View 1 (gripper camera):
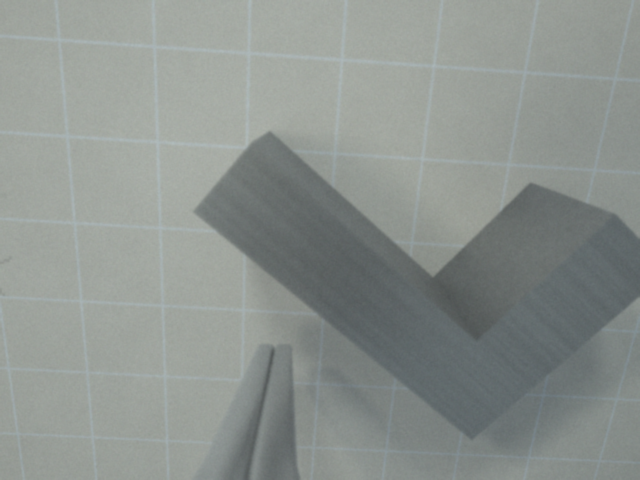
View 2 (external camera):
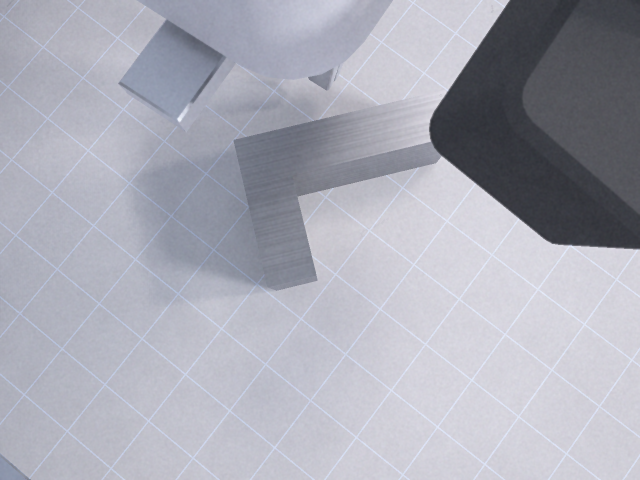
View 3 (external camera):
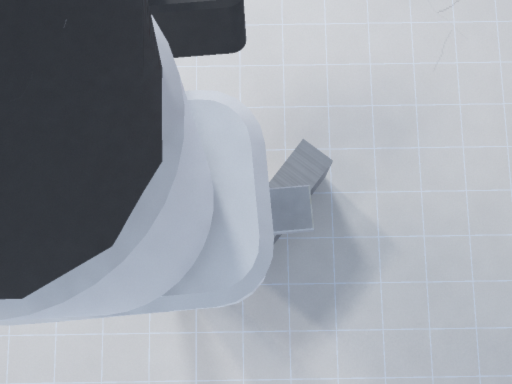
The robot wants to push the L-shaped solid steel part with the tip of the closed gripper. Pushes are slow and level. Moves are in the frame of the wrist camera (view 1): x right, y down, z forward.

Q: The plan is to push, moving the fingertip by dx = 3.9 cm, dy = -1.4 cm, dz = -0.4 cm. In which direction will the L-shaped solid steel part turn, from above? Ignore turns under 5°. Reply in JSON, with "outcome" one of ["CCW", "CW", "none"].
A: {"outcome": "CCW"}

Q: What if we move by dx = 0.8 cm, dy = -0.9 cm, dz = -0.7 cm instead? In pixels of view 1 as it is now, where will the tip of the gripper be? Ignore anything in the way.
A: (307, 324)

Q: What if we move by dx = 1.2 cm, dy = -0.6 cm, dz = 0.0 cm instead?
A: (325, 333)

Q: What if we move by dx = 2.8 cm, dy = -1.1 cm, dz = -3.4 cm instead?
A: (427, 345)

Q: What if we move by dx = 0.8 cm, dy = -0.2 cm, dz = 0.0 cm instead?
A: (307, 350)
